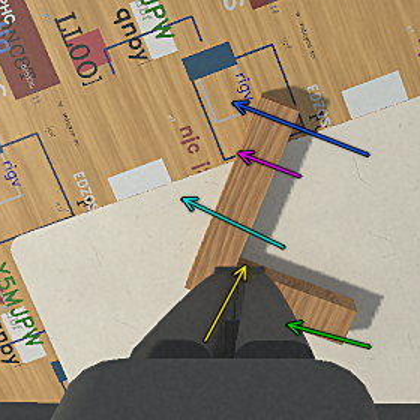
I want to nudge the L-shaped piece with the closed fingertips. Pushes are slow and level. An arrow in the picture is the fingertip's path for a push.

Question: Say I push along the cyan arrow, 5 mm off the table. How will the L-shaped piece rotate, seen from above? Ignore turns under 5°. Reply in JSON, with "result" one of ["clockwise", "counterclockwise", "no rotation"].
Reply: {"result": "no rotation"}
